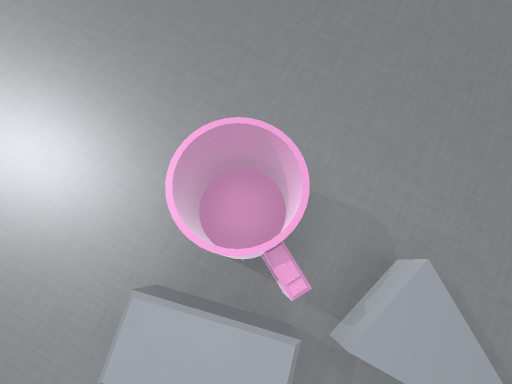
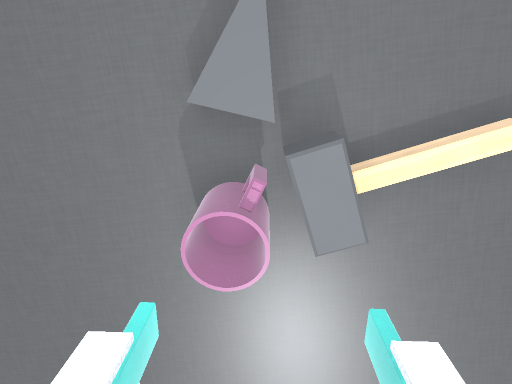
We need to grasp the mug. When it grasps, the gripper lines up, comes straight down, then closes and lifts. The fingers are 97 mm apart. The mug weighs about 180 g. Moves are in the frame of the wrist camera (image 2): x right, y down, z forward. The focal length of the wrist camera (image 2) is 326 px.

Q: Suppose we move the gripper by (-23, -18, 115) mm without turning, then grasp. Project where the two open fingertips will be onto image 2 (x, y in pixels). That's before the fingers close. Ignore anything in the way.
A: (172, 243) and (290, 246)

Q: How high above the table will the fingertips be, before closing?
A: 74 mm

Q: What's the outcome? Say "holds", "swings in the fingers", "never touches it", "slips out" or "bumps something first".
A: holds

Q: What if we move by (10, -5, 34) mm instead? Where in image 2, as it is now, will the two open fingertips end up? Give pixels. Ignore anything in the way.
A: (192, 287) and (363, 292)

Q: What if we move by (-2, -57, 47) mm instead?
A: (177, 195) and (336, 199)

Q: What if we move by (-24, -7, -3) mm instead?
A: (103, 306) and (316, 312)

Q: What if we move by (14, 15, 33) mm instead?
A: (199, 322) and (370, 327)

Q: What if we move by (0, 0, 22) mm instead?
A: (170, 302) and (352, 308)

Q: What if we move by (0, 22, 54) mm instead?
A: (183, 320) and (337, 324)

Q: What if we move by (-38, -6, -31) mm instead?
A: (31, 335) and (289, 343)
